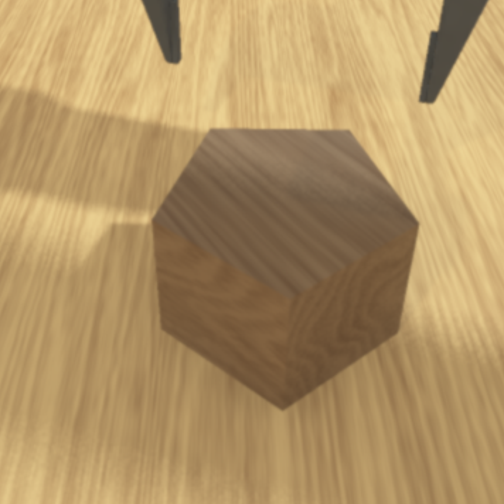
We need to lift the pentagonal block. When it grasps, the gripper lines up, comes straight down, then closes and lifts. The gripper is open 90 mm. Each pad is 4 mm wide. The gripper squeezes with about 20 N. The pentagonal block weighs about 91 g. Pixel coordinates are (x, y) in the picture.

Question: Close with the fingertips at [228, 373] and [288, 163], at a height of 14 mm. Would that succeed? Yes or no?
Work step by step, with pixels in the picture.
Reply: Way in: clear.
The fingers overlap it by 31 mm from their tips.
Width at the pads: 60 mm
Once gripped, the pads press on it about 20° from head-on.
Weight: about 91 g
Center of mass: [280, 249], 6 mm horizontally from the middle of where it's gripped
The pads can hold that.
Answer: Yes
